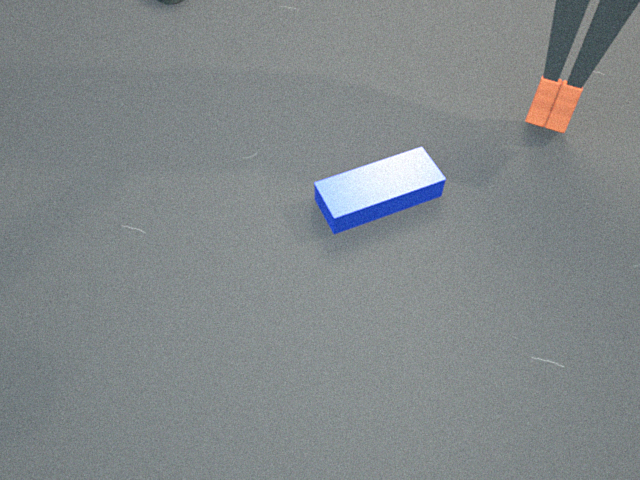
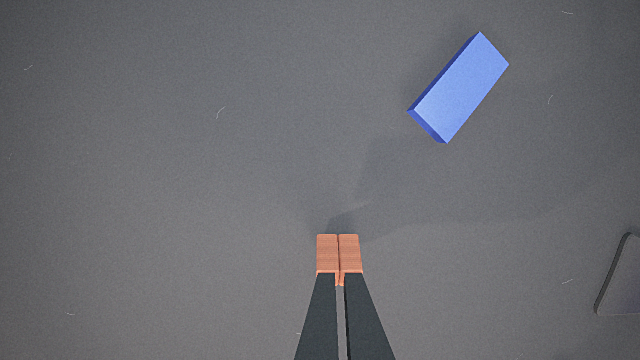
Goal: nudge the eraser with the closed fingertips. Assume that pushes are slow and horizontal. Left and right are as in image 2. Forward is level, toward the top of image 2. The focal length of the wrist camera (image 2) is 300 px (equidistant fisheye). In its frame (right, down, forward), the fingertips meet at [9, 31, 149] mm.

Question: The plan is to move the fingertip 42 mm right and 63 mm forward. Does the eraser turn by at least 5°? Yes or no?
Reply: No
